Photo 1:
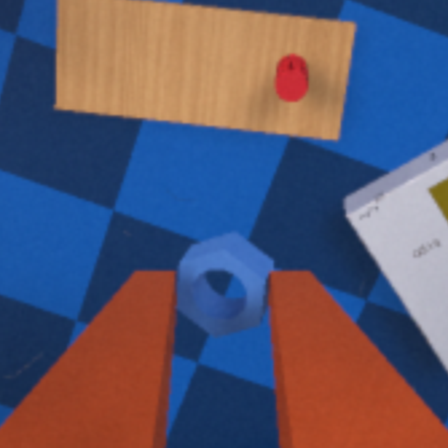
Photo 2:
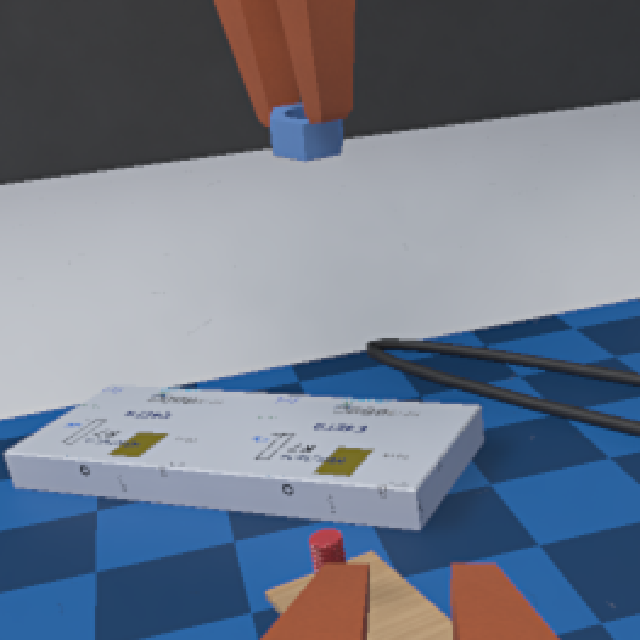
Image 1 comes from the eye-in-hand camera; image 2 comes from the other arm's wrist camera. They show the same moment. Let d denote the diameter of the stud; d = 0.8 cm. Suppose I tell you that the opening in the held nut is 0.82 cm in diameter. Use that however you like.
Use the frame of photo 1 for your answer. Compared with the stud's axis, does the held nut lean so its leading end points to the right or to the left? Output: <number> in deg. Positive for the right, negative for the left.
10
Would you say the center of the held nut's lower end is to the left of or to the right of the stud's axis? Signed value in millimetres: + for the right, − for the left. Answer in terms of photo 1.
-7.7
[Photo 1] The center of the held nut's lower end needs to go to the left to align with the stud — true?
no
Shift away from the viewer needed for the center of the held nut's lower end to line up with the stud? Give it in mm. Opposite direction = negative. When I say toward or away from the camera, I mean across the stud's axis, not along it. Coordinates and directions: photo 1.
-6.6
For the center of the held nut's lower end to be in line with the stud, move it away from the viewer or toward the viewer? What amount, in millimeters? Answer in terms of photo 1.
6.6 mm toward
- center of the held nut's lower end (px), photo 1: (230, 274)
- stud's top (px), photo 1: (291, 86)
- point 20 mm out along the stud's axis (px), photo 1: (290, 111)
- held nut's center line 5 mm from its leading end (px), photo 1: (222, 289)
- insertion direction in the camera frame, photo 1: [0.08, -0.40, 0.91]
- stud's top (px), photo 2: (325, 536)
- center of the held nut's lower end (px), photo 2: (308, 149)
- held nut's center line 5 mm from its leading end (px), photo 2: (306, 122)
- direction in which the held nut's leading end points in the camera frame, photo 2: [0.01, 0.80, 0.60]
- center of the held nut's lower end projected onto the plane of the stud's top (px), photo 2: (365, 540)
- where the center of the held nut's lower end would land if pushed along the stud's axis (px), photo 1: (256, 110)
